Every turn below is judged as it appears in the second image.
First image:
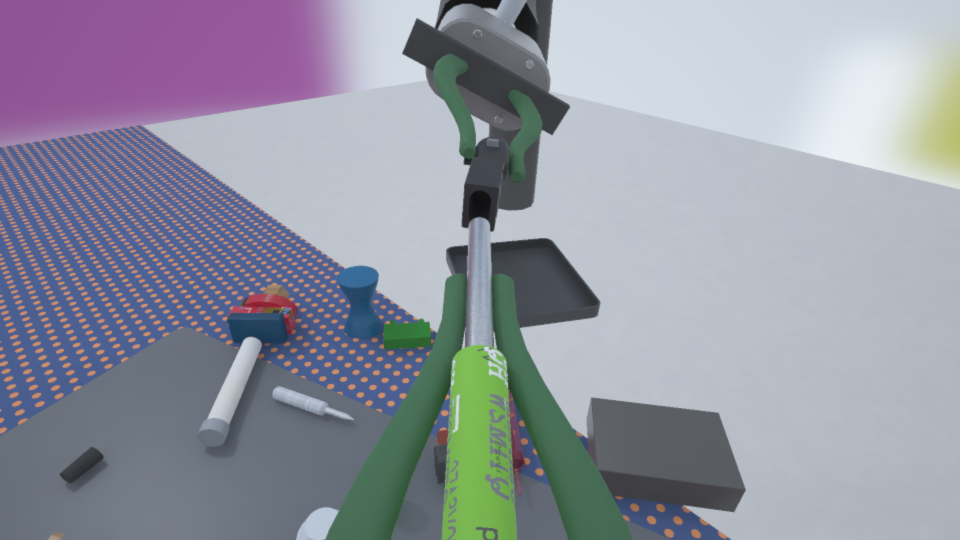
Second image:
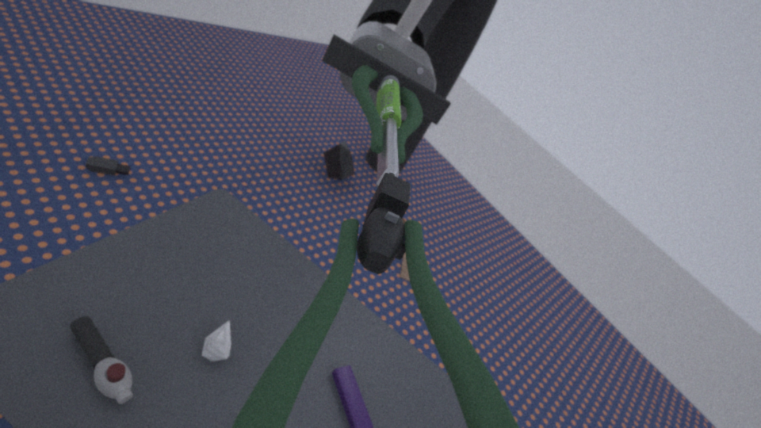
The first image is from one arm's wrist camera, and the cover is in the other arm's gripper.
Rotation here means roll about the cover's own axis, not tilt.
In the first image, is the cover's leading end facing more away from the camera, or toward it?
toward
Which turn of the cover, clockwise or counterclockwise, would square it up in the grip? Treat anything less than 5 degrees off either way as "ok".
counterclockwise
